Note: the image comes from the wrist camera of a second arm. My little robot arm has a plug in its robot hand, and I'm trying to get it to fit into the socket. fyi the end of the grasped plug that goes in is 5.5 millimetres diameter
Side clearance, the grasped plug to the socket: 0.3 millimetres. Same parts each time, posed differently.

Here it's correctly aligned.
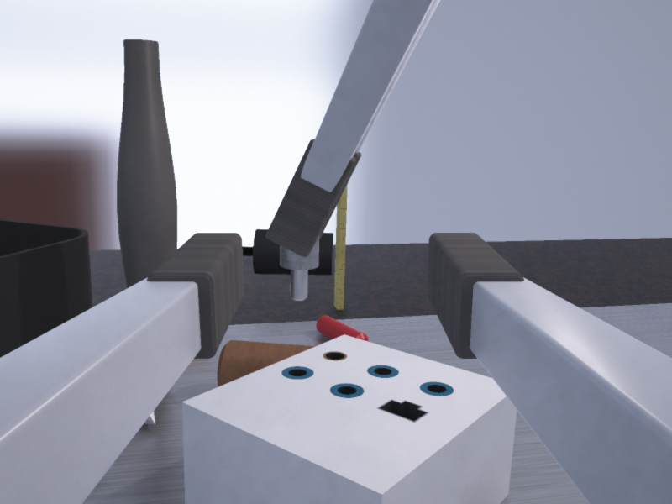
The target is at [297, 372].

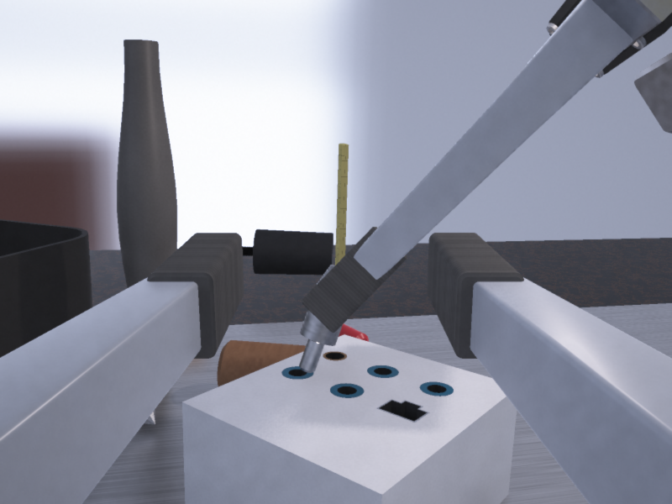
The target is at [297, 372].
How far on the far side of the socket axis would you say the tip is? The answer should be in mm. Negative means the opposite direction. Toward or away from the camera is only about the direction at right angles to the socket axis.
-3.7
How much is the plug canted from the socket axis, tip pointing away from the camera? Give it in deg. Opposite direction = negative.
-8
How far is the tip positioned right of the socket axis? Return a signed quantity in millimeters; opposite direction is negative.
2.7
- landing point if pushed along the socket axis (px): [306, 377]
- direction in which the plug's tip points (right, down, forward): [-0.33, 0.94, 0.07]

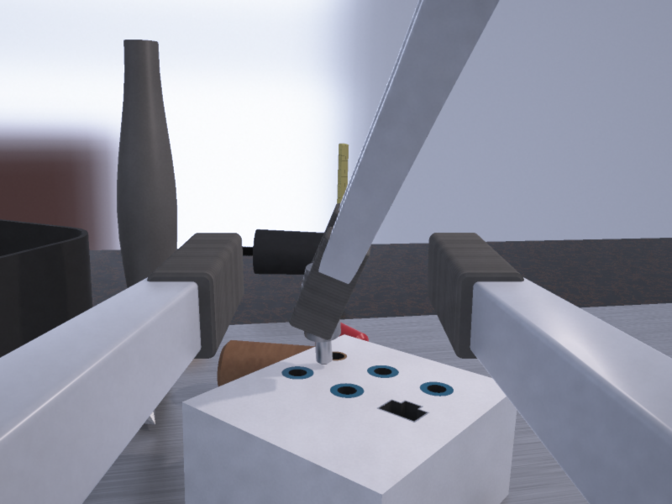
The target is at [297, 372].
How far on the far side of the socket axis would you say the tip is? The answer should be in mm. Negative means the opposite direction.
5.8
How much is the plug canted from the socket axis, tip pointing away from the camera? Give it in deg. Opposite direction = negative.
10
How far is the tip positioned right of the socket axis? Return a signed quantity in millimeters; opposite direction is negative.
8.8
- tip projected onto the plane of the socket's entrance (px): [324, 366]
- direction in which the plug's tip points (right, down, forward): [0.05, 0.92, 0.39]

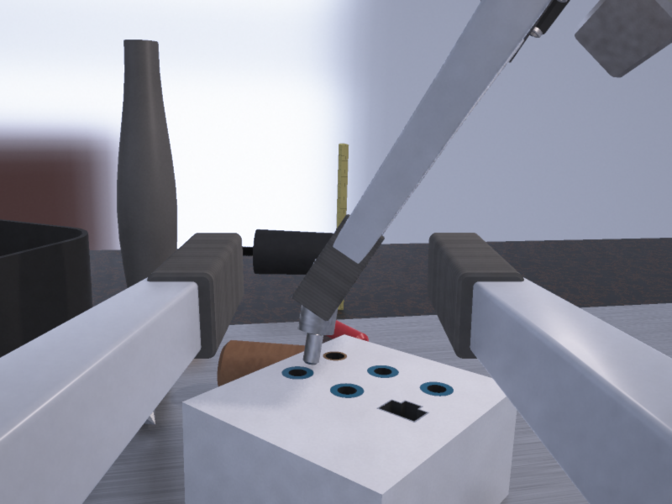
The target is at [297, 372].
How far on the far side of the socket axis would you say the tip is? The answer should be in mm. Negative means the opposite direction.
4.7
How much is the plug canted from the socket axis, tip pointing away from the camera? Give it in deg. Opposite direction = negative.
-10
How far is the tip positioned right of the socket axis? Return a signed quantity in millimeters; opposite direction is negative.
4.2
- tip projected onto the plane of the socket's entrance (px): [310, 367]
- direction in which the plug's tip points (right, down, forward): [-0.16, 0.99, 0.05]

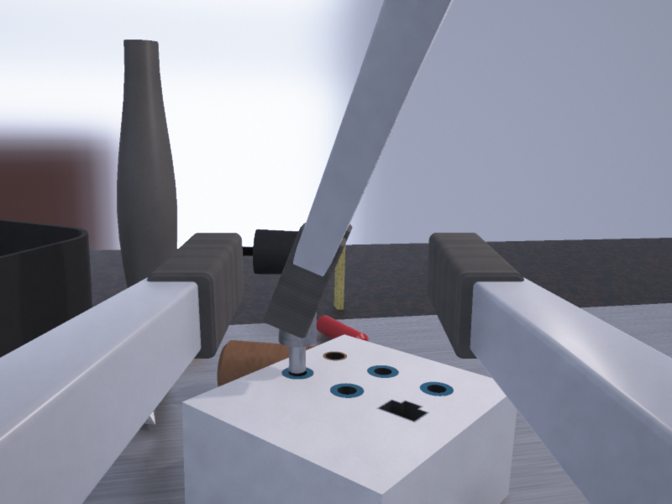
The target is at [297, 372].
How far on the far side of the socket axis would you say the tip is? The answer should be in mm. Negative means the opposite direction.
0.1
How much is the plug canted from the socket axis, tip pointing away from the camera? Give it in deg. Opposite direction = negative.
0
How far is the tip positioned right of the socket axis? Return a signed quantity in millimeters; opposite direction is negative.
-0.2
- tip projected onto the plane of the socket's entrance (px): [297, 372]
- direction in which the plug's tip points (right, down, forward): [-0.02, 0.97, 0.23]
